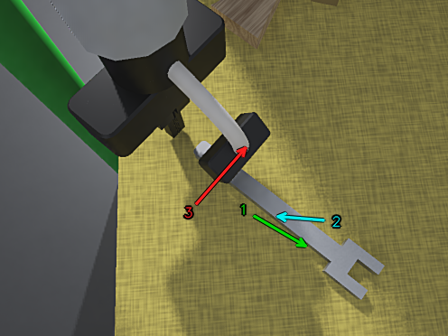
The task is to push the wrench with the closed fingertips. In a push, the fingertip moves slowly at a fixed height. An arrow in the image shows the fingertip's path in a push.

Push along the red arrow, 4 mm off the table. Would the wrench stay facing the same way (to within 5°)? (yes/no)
no
